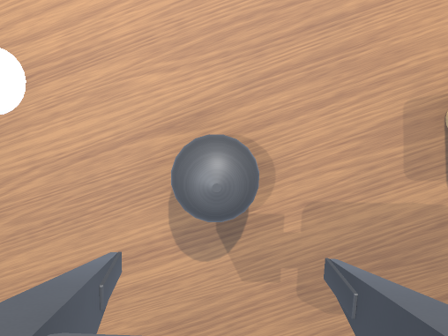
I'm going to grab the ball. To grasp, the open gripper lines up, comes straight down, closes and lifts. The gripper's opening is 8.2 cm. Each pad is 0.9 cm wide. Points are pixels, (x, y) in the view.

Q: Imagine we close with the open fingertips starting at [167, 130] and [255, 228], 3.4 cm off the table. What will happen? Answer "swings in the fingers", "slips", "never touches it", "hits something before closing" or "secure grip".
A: secure grip
